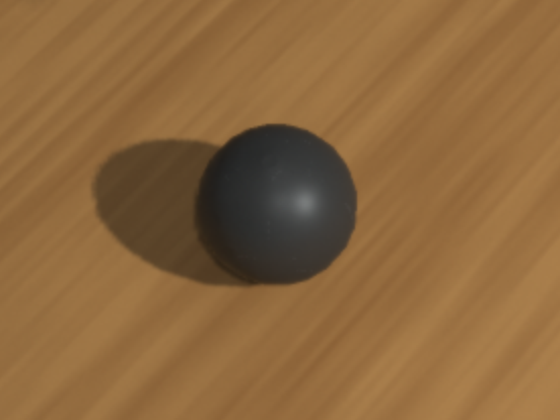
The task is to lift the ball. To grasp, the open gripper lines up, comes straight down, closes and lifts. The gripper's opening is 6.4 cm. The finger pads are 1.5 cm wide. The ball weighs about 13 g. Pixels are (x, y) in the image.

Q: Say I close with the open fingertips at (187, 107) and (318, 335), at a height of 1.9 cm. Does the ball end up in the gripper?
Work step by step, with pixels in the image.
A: Way in: clear.
The fingers overlap it by 1.5 cm from their tips.
Width at the pads: 3.3 cm
Once gripped, the pads press on it about 10° from head-on.
Weight: about 13 g
Center of mass: (277, 205), 0.7 cm horizontally from the middle of where it's gripped
The pads can hold that.
Answer: Yes.
